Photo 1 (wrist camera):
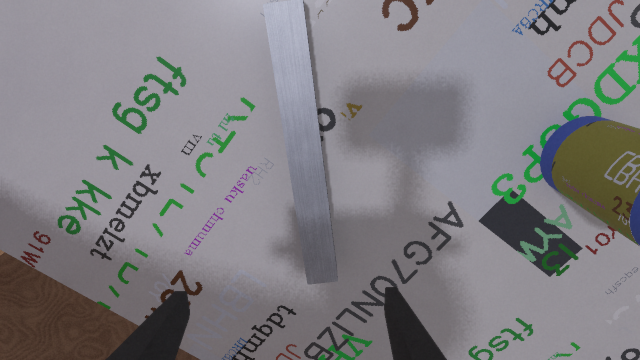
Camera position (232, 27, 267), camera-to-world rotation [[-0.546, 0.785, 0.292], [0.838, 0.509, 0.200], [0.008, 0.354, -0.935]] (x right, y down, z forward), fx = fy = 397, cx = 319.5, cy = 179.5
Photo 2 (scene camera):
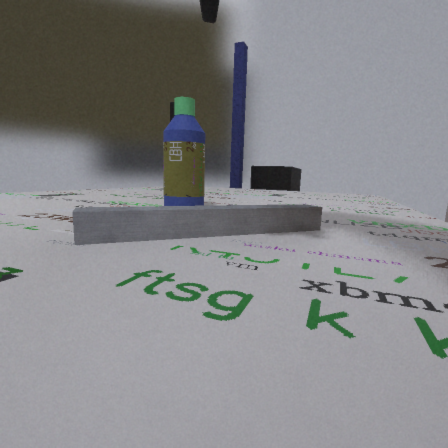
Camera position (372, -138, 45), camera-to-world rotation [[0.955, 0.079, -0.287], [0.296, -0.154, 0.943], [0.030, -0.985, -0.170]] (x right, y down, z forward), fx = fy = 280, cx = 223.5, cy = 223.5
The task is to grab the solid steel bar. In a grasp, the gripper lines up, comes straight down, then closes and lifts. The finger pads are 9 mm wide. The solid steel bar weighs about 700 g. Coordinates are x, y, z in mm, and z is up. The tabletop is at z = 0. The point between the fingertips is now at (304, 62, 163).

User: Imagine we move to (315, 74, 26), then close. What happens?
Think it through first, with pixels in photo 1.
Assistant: Open fingertips: (259, 186) and (354, 185)
Their height above the table: 26 mm
Way in: clear.
Between the pads: nothing. They close 5 mm short of it.
Answer: The fingers miss it, and close on air.

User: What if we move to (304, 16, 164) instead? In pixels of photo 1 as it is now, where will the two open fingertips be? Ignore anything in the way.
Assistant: (44, 233) and (257, 229)

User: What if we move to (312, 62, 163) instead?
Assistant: (177, 319) and (369, 315)

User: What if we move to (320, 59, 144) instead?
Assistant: (175, 295) and (342, 292)

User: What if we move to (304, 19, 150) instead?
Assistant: (79, 216) and (270, 213)
